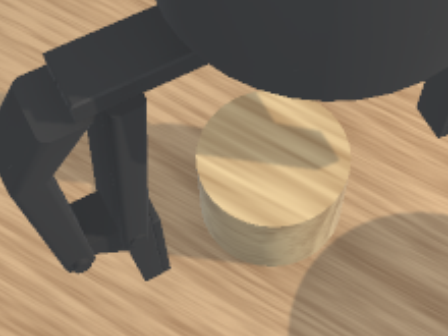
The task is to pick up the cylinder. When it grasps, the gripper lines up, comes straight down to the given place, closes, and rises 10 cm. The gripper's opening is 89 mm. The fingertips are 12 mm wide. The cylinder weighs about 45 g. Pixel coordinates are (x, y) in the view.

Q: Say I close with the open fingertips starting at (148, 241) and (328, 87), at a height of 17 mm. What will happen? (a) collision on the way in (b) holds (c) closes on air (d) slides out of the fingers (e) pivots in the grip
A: b
